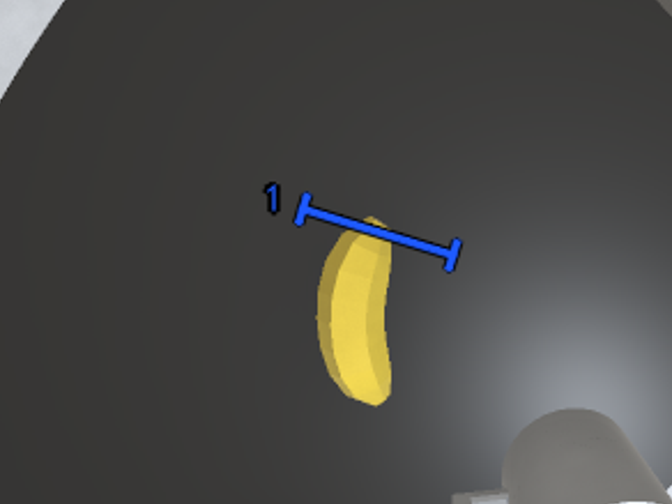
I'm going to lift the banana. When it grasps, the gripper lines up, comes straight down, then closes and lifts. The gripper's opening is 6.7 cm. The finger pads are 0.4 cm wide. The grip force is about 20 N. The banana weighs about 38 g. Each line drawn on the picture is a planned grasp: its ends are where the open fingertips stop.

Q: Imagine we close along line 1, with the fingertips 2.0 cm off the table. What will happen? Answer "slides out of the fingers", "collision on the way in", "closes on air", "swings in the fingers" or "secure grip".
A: closes on air
